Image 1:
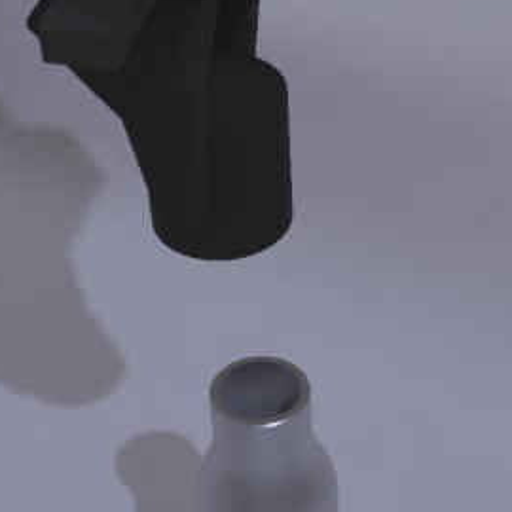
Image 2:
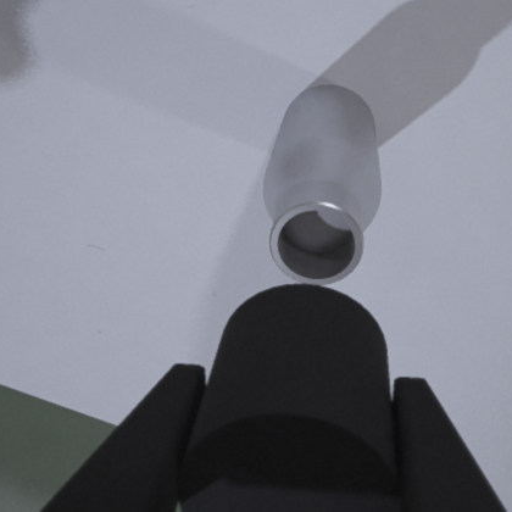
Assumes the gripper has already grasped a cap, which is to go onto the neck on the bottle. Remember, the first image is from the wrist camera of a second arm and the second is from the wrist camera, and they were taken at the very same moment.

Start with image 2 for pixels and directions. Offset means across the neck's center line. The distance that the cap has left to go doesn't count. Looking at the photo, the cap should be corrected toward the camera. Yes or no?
No
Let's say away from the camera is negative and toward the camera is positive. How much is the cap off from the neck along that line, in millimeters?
+5 mm
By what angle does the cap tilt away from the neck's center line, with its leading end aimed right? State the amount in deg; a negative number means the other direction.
0
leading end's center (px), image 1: [222, 217]
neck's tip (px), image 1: [259, 389]
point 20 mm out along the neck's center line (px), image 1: [254, 314]
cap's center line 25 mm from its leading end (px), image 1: [212, 97]
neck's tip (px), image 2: [316, 245]
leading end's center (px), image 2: [303, 354]
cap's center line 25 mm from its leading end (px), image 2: [288, 493]
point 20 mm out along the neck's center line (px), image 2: [310, 297]
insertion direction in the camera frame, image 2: [0.06, -0.38, 0.92]
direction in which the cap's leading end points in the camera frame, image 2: [0.06, -0.38, 0.92]
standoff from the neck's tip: 42 mm
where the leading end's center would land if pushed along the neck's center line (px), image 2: [317, 226]
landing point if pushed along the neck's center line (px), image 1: [237, 386]
